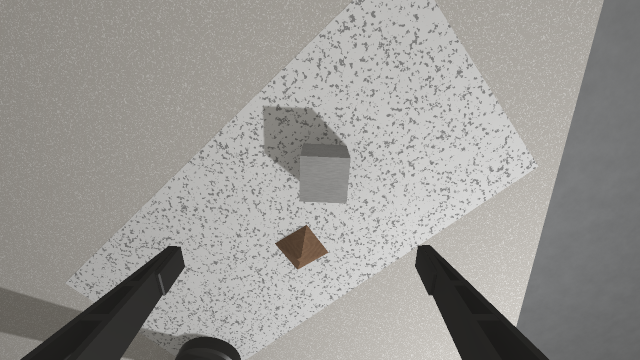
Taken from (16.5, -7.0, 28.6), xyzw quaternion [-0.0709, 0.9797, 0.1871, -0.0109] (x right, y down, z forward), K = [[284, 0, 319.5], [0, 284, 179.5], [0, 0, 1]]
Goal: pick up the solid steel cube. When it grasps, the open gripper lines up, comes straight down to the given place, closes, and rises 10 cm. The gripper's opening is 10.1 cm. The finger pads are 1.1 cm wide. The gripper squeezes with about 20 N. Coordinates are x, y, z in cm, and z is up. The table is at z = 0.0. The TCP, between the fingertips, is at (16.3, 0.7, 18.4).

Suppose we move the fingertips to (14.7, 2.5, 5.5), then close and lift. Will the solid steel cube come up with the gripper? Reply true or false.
false

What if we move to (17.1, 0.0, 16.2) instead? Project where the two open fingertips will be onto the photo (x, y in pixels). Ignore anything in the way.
(187, 216) and (391, 215)

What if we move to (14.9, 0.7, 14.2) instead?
(241, 214) and (417, 213)

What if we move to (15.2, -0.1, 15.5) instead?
(230, 212) and (424, 212)

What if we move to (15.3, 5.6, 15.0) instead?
(228, 289) and (394, 289)

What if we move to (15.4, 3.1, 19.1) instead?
(198, 312) and (426, 312)

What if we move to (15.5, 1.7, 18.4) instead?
(203, 276) and (429, 275)

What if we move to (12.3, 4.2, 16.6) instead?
(275, 297) and (461, 297)

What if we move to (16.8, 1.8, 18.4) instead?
(172, 275) and (398, 275)
